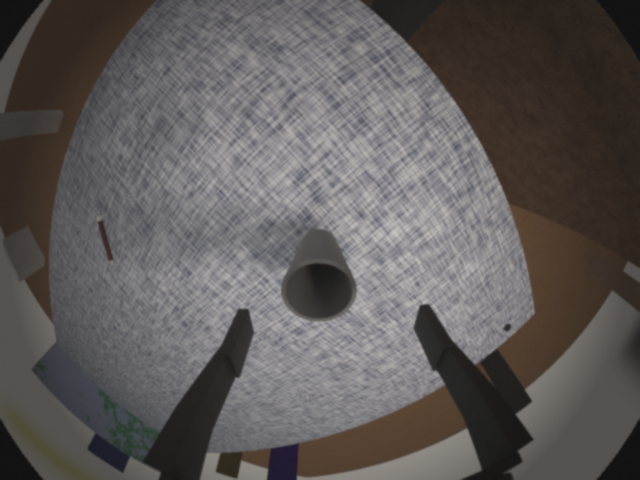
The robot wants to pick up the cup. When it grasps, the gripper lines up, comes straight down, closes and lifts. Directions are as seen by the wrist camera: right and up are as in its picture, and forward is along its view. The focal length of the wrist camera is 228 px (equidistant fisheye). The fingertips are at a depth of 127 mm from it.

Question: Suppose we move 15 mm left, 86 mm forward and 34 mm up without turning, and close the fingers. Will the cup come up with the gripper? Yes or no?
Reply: Yes

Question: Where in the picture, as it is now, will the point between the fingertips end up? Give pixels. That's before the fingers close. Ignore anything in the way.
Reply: (314, 255)

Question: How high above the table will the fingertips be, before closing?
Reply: 53 mm

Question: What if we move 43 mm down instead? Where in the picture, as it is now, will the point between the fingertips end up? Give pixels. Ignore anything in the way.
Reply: (334, 381)

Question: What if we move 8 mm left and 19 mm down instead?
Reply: (322, 350)
